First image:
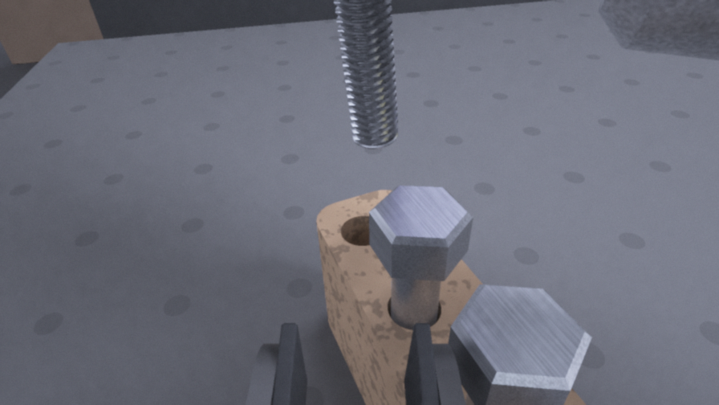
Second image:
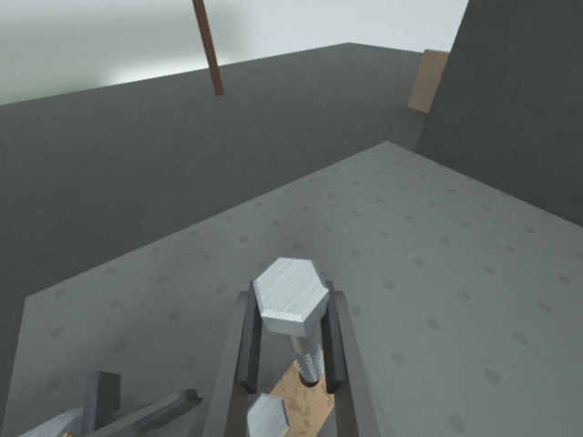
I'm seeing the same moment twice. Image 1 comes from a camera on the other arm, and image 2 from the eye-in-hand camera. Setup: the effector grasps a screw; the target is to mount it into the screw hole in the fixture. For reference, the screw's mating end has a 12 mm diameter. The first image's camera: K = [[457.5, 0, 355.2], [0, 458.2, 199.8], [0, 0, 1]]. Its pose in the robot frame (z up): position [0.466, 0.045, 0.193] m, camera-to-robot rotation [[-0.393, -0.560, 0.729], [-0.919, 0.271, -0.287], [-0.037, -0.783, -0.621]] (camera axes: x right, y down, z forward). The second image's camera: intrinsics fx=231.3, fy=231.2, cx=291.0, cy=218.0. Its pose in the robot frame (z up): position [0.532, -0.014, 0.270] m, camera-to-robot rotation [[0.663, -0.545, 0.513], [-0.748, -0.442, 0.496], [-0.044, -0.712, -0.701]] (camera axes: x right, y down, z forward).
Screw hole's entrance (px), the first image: (362, 230)
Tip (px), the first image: (375, 136)
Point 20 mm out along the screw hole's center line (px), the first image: (360, 176)
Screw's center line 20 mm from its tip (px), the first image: (368, 62)
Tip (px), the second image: (311, 368)
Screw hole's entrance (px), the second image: (309, 374)
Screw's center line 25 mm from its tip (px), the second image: (307, 351)
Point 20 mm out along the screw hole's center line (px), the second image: (309, 365)
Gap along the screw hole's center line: 33.0 mm
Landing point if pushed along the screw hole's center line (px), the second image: (310, 382)
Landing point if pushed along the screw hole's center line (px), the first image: (376, 232)

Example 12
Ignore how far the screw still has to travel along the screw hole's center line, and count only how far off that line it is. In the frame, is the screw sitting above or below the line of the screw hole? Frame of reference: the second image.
Below

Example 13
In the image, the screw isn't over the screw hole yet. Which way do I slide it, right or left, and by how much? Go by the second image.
Left, 0.6 mm

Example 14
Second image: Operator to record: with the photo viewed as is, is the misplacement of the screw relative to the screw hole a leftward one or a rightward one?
Rightward

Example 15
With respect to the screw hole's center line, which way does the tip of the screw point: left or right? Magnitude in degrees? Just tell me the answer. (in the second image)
5 degrees right

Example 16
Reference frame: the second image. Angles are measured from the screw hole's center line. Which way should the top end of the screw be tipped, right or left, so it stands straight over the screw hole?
It should be tipped right.

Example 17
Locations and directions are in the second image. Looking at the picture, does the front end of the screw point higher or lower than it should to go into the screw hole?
lower

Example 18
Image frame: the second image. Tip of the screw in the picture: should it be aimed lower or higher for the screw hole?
higher

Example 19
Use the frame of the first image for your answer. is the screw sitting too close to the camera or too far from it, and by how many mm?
too close to the camera, 1.2 mm
